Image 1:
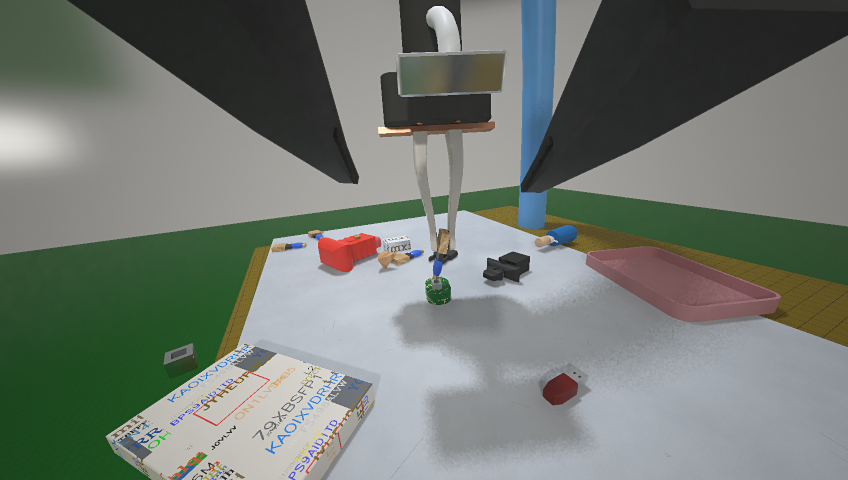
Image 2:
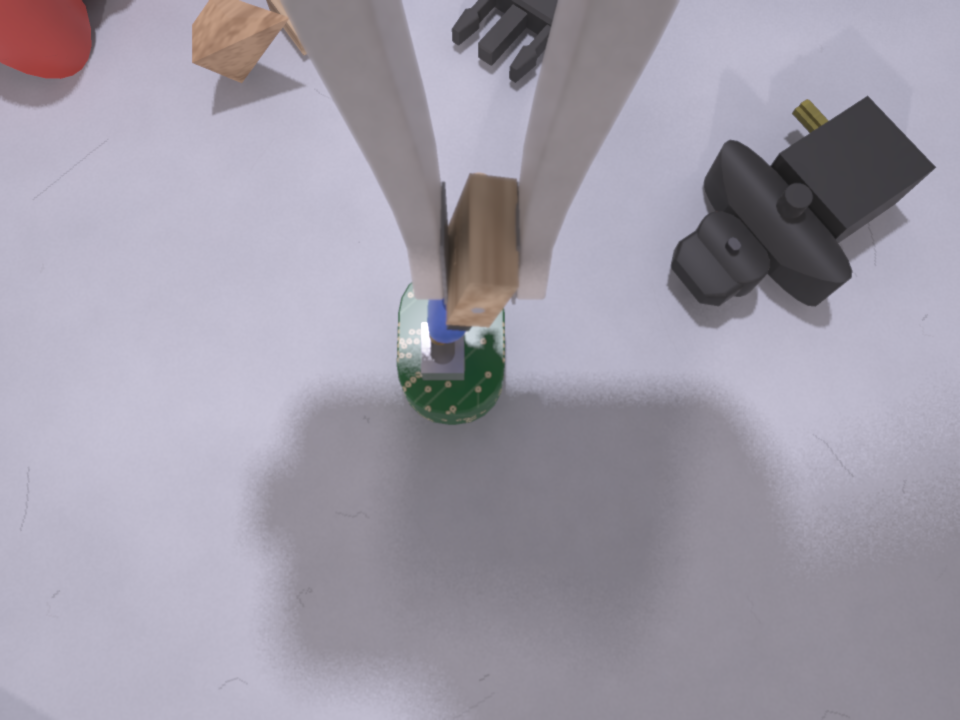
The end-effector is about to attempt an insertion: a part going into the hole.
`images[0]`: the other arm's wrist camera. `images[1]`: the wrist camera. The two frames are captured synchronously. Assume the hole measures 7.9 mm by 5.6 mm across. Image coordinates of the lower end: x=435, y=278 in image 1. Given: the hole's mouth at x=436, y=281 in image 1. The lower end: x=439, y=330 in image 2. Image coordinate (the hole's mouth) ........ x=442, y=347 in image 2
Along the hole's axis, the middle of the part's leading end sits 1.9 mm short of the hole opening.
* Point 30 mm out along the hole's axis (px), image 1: x=435, y=254
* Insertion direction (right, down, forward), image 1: [0.05, 0.95, 0.32]
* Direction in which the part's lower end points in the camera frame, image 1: [-0.17, 0.94, 0.28]
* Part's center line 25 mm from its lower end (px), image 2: x=461, y=289
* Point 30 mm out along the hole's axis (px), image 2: x=435, y=301
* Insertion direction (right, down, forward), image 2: [0.00, 0.28, 0.96]
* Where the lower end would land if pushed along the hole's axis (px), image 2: x=439, y=332
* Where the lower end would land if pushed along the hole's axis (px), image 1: x=435, y=280
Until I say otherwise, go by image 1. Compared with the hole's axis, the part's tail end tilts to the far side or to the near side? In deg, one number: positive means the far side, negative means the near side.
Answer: 2
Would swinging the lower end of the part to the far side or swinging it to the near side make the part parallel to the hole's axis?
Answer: Far side
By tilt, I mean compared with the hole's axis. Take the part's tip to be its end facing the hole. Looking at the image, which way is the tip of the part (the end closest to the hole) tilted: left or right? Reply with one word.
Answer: left
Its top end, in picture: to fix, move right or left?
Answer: left
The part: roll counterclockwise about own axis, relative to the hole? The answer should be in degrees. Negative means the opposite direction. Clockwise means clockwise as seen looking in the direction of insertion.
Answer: 0
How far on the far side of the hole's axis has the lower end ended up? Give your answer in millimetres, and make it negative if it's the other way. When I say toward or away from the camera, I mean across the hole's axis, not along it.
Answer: 3.5
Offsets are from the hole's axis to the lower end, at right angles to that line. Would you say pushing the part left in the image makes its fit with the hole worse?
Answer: Yes
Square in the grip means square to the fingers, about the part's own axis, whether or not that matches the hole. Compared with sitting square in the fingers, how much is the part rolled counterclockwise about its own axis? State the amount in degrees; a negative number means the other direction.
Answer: 0
